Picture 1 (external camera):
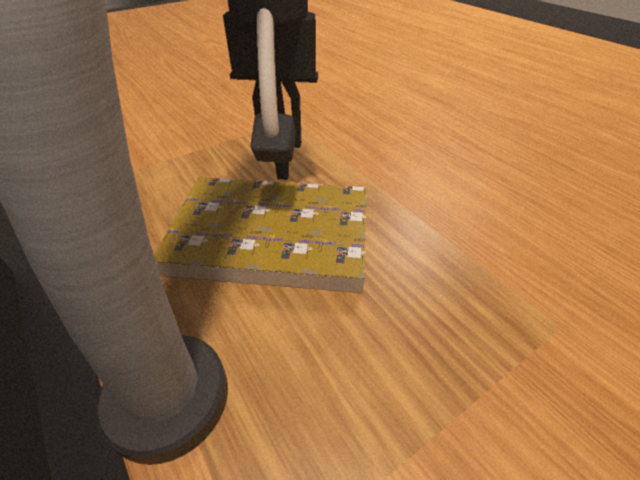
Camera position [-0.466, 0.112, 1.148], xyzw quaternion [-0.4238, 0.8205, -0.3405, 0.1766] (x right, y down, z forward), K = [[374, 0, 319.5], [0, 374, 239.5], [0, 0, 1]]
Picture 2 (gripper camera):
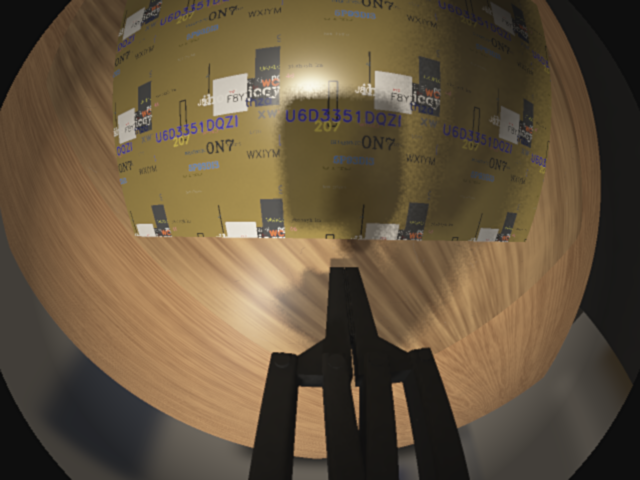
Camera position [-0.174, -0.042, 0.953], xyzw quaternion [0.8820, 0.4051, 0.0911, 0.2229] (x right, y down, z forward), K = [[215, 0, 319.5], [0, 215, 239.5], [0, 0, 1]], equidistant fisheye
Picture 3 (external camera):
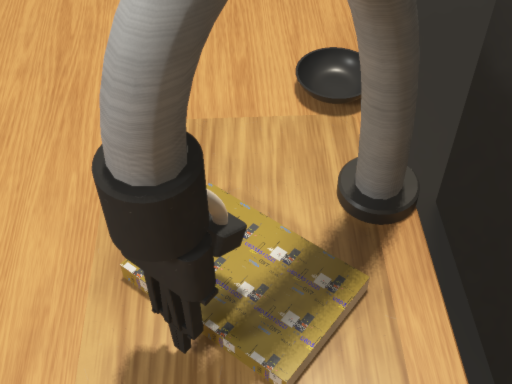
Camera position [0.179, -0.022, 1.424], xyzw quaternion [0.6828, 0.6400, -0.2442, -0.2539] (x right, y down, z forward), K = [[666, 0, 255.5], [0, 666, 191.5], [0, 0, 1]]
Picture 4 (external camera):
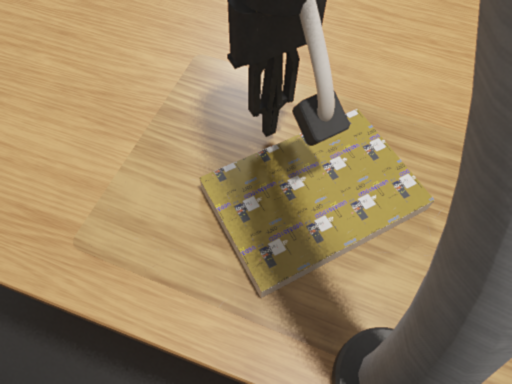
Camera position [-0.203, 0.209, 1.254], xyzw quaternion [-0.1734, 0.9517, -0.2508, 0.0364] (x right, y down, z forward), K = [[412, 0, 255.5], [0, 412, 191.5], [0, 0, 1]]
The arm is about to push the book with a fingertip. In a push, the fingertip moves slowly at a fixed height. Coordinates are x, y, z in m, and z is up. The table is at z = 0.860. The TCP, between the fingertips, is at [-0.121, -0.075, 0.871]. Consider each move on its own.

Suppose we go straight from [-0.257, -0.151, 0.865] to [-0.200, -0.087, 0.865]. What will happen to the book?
It slides, and turns counterclockwise by about 10° (seen from above).

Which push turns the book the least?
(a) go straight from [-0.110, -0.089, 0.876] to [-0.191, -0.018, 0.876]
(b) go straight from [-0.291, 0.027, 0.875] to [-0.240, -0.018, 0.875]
(a)

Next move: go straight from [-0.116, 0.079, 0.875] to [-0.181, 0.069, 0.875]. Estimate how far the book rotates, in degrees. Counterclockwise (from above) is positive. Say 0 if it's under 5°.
16

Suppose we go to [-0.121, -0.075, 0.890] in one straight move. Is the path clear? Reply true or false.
true

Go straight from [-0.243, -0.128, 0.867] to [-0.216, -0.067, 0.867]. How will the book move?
It slides along with almost no turn.

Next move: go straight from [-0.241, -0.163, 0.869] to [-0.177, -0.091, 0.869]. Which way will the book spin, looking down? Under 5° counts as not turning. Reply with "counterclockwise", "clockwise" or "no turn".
counterclockwise

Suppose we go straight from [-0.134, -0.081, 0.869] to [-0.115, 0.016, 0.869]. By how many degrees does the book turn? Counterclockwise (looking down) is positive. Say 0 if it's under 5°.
16

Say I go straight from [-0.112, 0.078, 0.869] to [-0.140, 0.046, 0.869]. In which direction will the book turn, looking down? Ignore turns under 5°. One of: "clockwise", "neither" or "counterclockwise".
neither

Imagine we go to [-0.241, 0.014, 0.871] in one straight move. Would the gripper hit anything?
Yes

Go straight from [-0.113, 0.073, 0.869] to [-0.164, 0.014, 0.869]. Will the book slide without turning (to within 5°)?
Yes

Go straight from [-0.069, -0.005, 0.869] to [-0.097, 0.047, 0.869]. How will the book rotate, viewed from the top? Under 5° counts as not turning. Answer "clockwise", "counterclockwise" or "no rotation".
counterclockwise

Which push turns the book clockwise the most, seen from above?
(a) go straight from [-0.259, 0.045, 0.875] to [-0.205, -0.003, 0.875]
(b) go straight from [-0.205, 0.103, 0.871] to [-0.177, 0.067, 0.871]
(b)
